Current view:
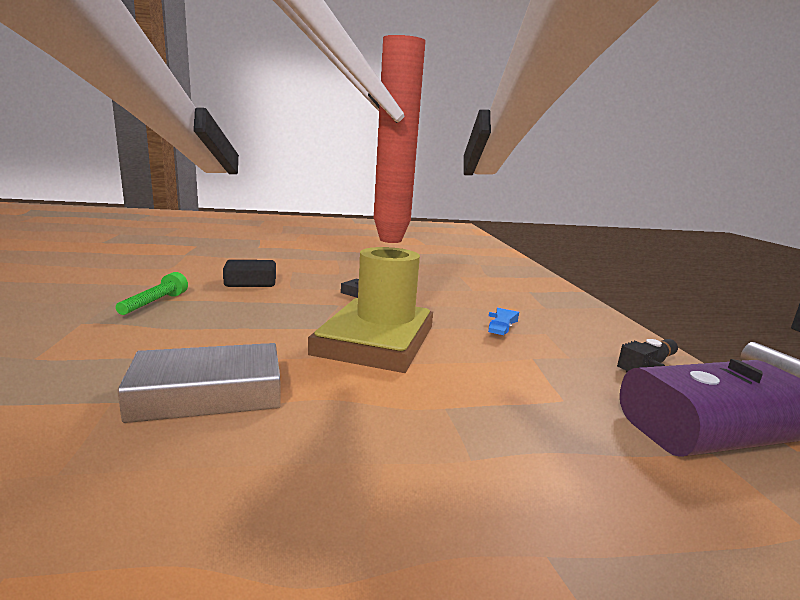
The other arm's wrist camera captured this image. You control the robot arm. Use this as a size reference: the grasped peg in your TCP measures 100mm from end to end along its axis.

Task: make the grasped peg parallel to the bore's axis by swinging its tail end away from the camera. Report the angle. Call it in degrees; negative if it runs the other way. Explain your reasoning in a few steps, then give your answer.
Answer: If it were straight, the grasped peg would be seen about 79° from end-on
It's seen about 77° from end-on
Its tail end leans 79 - 77 = 2° nearer to the camera, so its bottom points further from the camera
Answer: 2
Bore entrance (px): (389,253)
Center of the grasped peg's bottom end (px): (390,240)
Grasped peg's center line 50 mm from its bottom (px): (397,147)
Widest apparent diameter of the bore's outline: 38 px
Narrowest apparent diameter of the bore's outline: 9 px
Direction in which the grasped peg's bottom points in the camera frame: [-0.07, 0.93, 0.35]
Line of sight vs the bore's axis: 77 degrees
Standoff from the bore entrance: 6.3 mm
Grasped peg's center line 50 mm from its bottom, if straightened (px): (396,146)
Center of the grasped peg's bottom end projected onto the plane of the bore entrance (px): (390,251)
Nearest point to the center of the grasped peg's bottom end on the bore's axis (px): (390,242)
